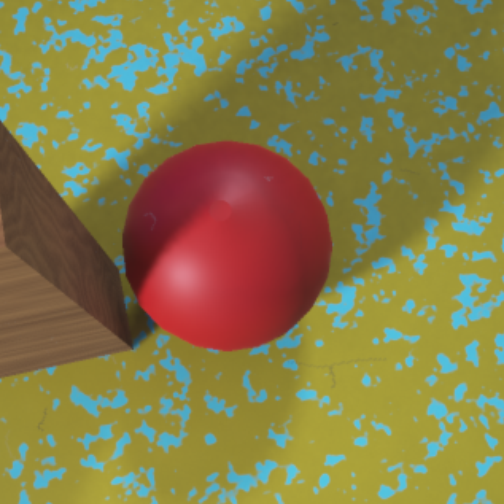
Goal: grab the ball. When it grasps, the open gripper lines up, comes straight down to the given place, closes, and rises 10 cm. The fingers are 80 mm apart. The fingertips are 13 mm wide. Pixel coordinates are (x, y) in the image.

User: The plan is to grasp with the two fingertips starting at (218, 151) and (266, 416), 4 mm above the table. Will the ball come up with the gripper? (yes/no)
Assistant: yes
